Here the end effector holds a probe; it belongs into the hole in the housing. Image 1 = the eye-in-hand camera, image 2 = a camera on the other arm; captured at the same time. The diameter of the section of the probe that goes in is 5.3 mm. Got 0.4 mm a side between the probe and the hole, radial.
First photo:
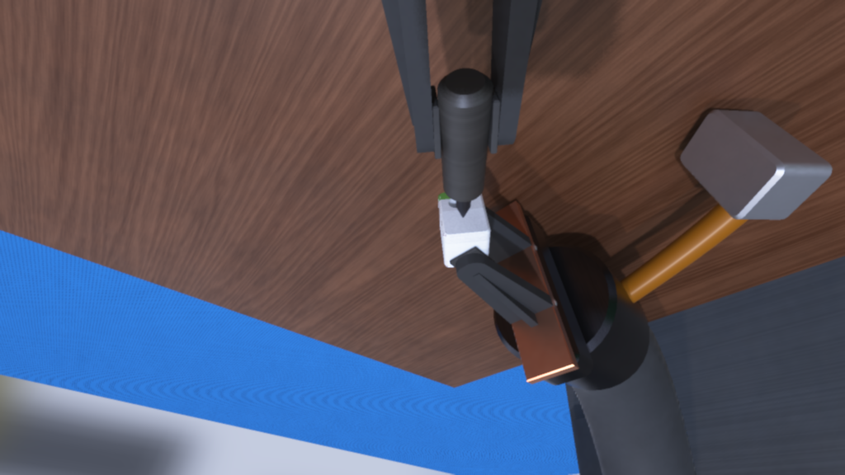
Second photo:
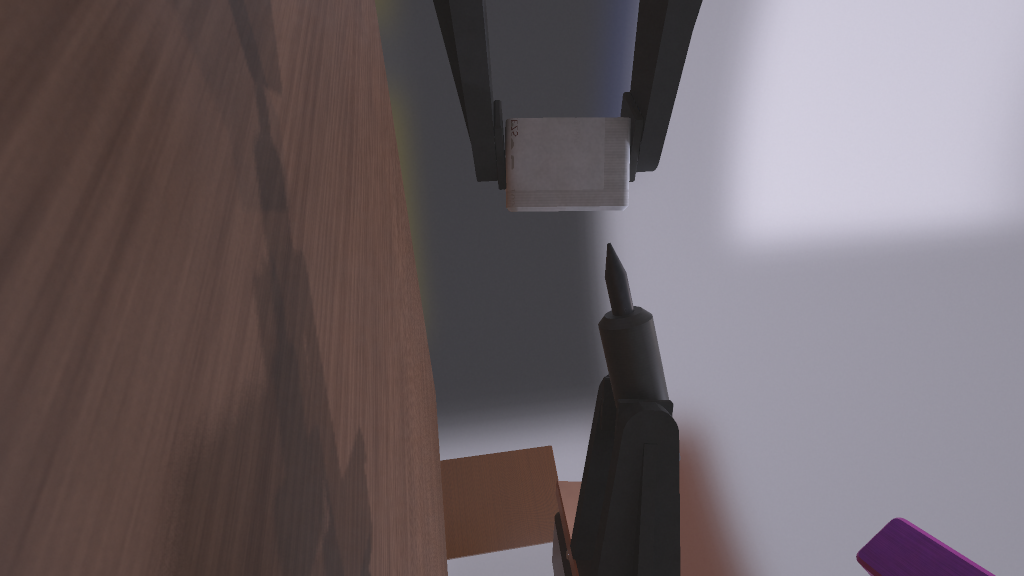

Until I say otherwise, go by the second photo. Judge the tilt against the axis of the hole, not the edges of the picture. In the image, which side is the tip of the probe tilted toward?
Left
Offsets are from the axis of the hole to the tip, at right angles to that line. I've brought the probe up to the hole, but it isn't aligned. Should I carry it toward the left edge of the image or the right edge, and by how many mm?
The left edge, 16 mm
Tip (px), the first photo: x=463, y=216
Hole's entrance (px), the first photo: x=455, y=202
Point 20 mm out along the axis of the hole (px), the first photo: x=455, y=163
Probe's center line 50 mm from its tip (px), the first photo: x=464, y=113
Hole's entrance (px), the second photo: x=540, y=211
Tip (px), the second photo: x=608, y=243
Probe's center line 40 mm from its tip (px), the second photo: x=640, y=395
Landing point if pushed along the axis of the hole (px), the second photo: x=609, y=210
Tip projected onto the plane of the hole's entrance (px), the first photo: x=463, y=231
